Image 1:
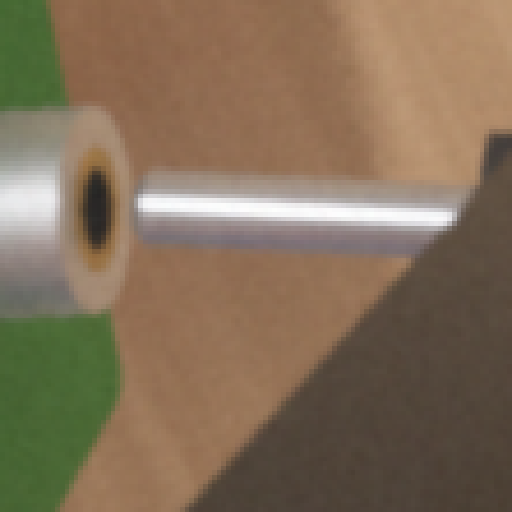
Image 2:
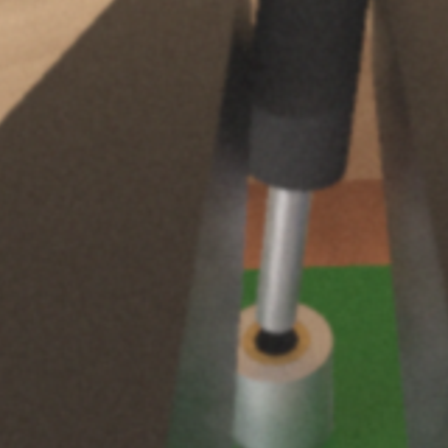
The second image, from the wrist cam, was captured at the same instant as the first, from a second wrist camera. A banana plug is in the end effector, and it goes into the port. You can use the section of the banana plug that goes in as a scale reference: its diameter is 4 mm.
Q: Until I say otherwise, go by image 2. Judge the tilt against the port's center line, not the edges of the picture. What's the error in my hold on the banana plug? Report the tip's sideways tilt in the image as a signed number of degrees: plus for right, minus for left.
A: -7.1°
